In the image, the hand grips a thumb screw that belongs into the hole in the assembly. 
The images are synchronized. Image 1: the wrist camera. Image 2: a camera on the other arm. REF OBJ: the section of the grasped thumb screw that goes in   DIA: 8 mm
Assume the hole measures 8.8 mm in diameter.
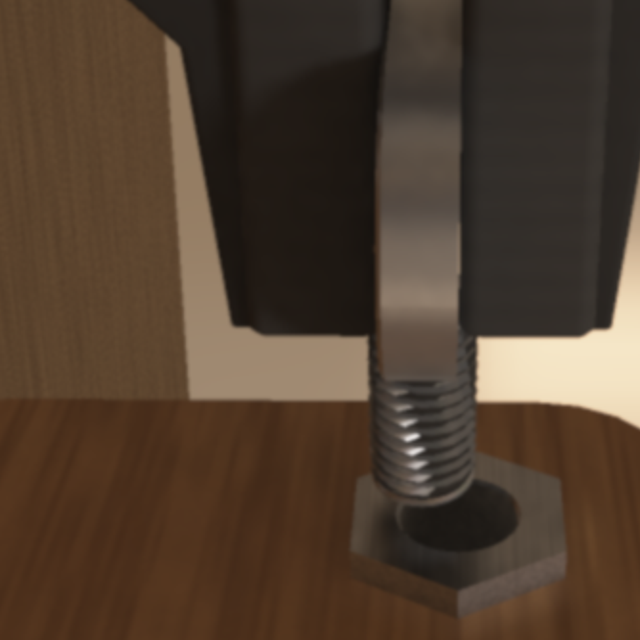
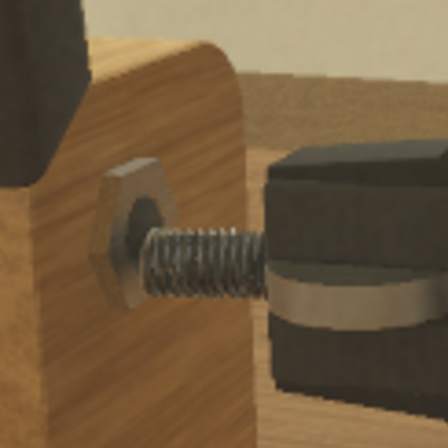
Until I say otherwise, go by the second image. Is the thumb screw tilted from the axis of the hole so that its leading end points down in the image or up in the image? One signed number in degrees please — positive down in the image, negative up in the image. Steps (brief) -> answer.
Leading end at (151, 262)
20 mm back along its center line: (324, 266)
If it were straight, that would be at (317, 273)
The difference has a component of 6.7 px up in the image
At about 9.01 px/mm, that's 6.7 / 9.01 = 0.7 mm
Its rear end leans asin(0.7 / 20) = 2° that way, so its leading end points down in the image
Final answer: 2

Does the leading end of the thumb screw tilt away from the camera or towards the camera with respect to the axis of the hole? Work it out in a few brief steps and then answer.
If it were straight, the thumb screw would be seen about 64° from end-on
It's seen about 70° from end-on
Its rear end leans 70 - 64 = 6° away from the camera, so its leading end points towards the camera
Final answer: towards

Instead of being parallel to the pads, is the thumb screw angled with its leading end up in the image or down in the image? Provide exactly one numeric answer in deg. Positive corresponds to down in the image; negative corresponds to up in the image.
0

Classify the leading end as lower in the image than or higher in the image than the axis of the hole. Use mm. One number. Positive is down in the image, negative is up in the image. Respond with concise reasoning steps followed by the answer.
Leading end at (151, 262), hole at (144, 233)
Gap along the axis ≈ 1.9 mm
Pushed straight in, it lands at (136, 261)
Its miss has a component of 29.0 px down in the image
Scale that way ≈ 8.81 px/mm
Offset = 29.0 / 8.81 = 3.3 mm
Final answer: 3.3

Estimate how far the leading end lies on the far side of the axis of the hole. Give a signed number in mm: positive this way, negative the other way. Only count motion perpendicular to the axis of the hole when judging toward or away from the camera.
-1.5

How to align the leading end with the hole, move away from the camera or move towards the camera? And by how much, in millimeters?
1.5 mm away
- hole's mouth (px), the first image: (458, 513)
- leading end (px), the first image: (422, 473)
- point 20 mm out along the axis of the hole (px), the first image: (460, 276)
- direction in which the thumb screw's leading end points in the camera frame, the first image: [-0.03, 0.83, 0.56]
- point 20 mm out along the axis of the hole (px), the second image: (309, 243)
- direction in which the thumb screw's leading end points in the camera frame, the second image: [-0.99, -0.01, 0.12]
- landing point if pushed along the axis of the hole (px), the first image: (422, 494)

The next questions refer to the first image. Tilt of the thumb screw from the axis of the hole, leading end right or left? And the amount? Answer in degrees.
0 deg
